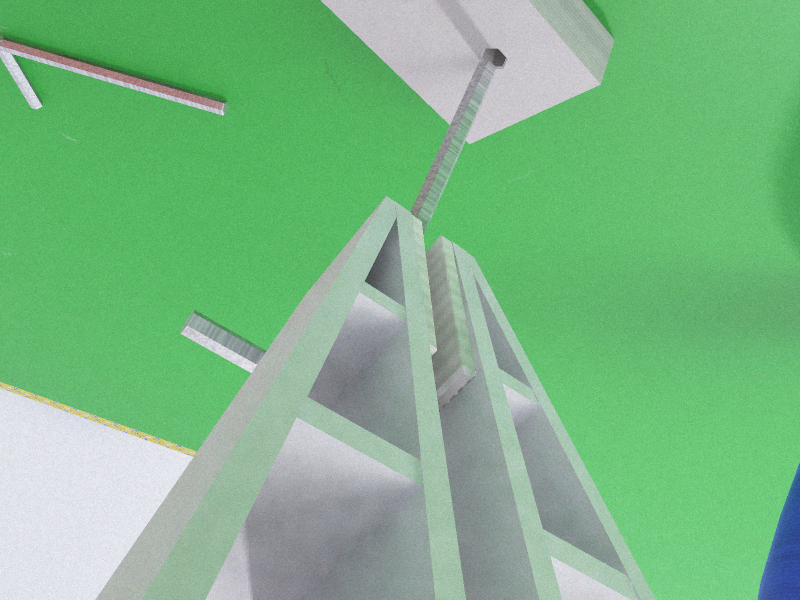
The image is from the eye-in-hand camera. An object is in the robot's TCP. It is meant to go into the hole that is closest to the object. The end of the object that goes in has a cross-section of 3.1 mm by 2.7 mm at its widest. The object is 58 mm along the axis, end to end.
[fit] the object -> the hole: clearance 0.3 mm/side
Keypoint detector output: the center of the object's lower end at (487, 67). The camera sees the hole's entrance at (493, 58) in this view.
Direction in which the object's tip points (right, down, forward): [0.37, -0.84, 0.40]
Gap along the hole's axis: 1.3 mm
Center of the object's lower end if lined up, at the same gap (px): (490, 65)
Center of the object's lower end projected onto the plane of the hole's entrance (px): (490, 61)
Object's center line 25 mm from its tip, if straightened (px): (433, 196)

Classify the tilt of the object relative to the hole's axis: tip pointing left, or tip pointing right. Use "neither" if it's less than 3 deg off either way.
neither

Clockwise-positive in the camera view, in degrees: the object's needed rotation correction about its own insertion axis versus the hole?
9°

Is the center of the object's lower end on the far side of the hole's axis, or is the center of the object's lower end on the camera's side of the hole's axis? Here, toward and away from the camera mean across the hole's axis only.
Far side

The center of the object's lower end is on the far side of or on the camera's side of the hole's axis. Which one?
Far side

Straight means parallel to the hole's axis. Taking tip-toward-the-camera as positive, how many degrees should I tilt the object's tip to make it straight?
-3 degrees

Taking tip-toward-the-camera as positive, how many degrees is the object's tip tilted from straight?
3 degrees
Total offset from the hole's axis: 0.7 mm
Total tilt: 3 deg
